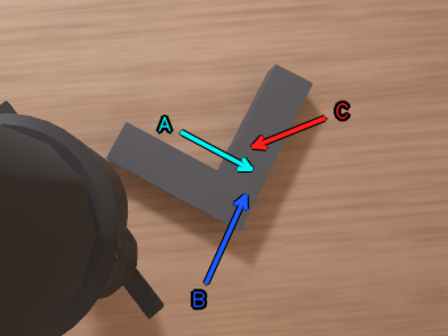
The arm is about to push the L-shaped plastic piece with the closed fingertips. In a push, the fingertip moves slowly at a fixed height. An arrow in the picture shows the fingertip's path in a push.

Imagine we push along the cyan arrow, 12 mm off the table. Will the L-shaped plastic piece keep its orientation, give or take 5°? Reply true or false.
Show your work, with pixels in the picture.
The push goes from [182, 132] to [250, 169].
In the picture, it goes mostly right.
The center of mass is at [218, 154].
The push's line passes through the center of mass.
Pushing right, through the center of mass, slides it with almost no turn.
Answer: true
